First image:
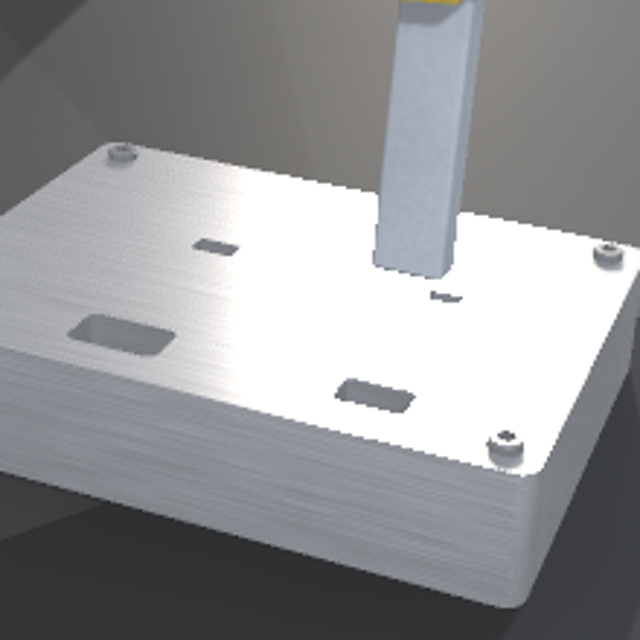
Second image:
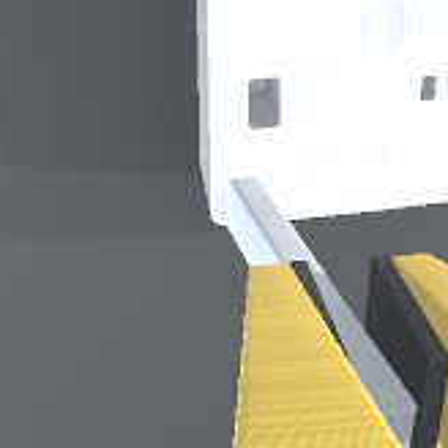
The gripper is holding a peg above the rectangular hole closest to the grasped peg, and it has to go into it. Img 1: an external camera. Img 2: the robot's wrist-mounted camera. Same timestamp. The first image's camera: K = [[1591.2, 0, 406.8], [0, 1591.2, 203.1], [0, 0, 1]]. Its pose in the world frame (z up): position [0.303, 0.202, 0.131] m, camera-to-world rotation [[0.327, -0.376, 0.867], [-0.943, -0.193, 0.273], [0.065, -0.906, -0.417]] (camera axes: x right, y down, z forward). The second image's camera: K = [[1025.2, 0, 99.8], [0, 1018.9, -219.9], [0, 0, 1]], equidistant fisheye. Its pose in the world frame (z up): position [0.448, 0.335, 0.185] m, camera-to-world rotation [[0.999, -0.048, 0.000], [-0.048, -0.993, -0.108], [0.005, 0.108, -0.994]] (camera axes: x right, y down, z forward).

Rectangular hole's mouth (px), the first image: (374,395)
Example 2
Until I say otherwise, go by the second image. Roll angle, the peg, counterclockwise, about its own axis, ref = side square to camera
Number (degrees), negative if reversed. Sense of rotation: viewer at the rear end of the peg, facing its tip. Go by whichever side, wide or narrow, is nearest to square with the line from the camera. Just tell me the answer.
-29
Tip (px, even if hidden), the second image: (242,200)
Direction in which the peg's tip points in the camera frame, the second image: [-0.16, -0.09, 0.98]
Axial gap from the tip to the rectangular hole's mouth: 23 mm
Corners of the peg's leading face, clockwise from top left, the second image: (231,180), (255,177), (252,221), (228,224)
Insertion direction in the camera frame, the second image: [-0.01, -0.11, 0.99]
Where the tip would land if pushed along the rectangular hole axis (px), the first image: (399,433)
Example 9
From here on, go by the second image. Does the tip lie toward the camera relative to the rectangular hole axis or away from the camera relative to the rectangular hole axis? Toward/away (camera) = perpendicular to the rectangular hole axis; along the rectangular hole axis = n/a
Away
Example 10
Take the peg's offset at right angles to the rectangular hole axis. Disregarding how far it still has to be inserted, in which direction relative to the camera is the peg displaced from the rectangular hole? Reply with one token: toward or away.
away
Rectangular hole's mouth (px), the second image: (264,104)
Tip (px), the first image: (411,270)
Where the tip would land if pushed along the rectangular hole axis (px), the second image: (224,137)
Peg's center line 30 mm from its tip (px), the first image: (439,25)
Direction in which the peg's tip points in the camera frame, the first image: [-0.11, 0.96, 0.28]
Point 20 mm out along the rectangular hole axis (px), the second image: (283,155)
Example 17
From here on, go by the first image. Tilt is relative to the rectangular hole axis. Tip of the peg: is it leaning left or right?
Left.
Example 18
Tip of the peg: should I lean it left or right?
Right.
